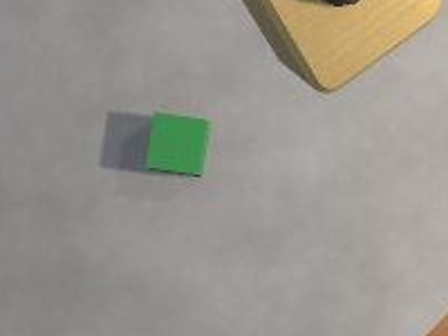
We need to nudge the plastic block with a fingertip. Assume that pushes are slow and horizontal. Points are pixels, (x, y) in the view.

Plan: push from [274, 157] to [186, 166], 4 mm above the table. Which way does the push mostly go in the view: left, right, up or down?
left

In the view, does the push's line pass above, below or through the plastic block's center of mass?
Below it

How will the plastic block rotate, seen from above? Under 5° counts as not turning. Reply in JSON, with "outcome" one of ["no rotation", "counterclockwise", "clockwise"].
{"outcome": "clockwise"}
